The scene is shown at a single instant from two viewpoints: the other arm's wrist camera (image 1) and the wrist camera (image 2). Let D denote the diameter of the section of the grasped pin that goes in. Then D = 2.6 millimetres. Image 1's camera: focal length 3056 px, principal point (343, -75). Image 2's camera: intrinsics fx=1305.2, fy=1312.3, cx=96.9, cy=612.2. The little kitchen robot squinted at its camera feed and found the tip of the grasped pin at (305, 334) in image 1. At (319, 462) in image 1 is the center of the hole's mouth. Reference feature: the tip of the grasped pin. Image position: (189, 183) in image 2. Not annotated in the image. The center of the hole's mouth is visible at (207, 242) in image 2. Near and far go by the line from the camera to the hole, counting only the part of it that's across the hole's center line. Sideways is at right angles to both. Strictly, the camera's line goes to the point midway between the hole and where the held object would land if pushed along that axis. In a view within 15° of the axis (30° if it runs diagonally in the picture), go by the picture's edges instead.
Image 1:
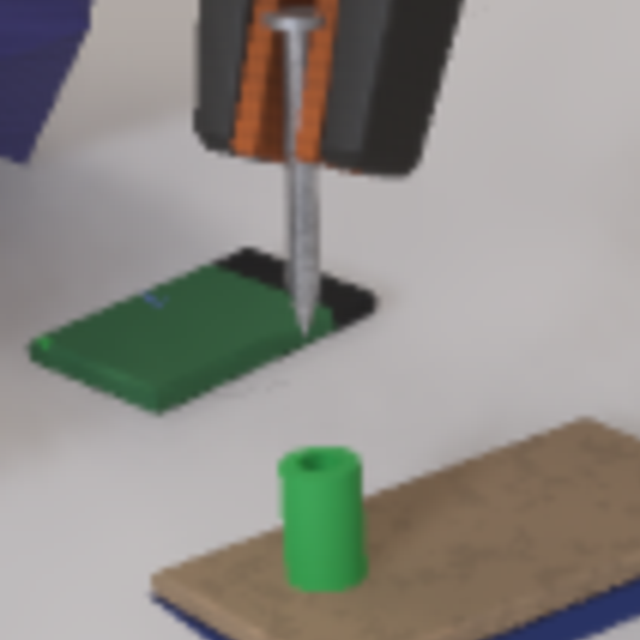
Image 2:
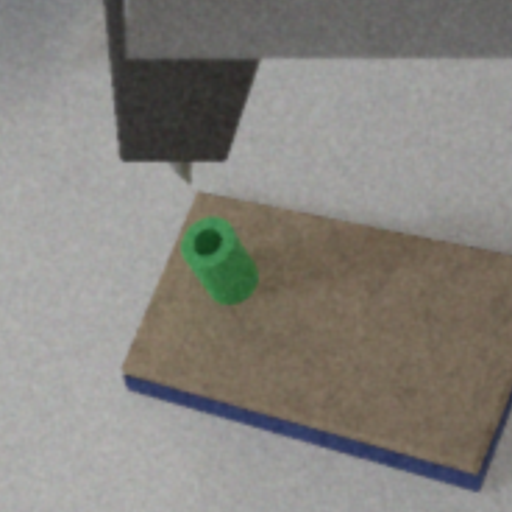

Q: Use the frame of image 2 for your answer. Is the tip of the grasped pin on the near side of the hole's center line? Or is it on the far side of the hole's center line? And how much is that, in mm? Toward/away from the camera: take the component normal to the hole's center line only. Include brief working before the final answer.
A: Image 2: tip at (189, 183), hole at (207, 242)
Image 1: tip at (305, 334), hole at (319, 462)
Let g be the gap along the axis, d the offset away from image 2's camera, and s the offset to the right in image 2
s ≈ 2.0 mm
In image 2 it looks 6.4 mm out along the axis: 0.57 g + 0.82 d - 0.01 s = 6.4
In image 1 it looks 10.4 mm out along the axis: 0.92 g + 0.02 d + 0.39 s = 10.4
Solving: g = 10.4 mm, d = 0.6 mm
So: far side, 0.6 mm
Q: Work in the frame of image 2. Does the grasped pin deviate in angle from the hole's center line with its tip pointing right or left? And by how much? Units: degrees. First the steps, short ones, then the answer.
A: Tip at (189, 183)
10 mm back along its center line: (168, 129)
If it were straight, that would be at (157, 133)
The difference has a component of 10.8 px right
At about 9.8 px/mm, that's 10.8 / 9.8 = 1.1 mm
Its rear end leans asin(1.1 / 10) = 6° that way, so its tip points left
So: left, 6°
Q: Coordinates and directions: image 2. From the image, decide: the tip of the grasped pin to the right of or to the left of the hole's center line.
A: right
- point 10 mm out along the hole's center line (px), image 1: (311, 347)
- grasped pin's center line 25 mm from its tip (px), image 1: (298, 30)
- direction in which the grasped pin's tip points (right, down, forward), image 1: [0.02, 0.99, 0.12]
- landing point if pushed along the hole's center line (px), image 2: (218, 229)
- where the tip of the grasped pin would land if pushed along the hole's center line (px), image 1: (313, 453)
